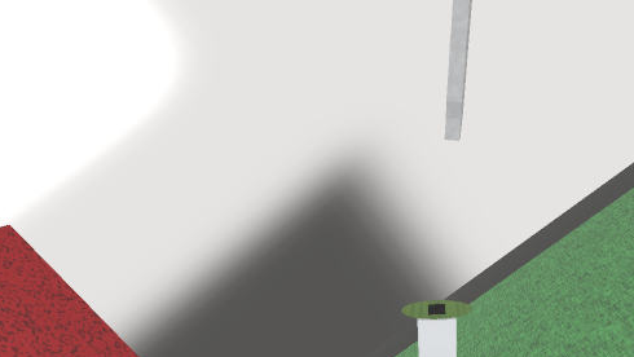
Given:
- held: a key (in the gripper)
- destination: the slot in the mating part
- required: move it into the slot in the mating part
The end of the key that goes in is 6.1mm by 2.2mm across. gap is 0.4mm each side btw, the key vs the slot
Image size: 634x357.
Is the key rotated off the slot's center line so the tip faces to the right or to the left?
left
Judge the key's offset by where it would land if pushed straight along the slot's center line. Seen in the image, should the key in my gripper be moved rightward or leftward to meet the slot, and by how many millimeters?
Leftward, 3 mm
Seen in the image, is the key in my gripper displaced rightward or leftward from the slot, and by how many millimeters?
Rightward, 3 mm
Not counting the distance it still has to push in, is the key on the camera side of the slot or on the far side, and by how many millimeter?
On the camera side, 6 mm.
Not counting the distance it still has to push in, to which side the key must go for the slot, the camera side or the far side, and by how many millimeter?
To the far side, 6 mm.
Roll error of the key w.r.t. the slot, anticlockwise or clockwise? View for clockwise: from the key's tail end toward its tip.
clockwise
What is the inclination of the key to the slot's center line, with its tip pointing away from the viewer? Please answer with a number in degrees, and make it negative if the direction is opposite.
9
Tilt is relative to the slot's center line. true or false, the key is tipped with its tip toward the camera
false
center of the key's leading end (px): (452, 139)
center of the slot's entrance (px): (436, 309)
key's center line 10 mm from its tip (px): (457, 63)
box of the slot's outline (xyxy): [428, 304, 445, 315]
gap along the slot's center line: 0.027 m
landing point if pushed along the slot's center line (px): (454, 318)
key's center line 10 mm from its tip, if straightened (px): (451, 63)
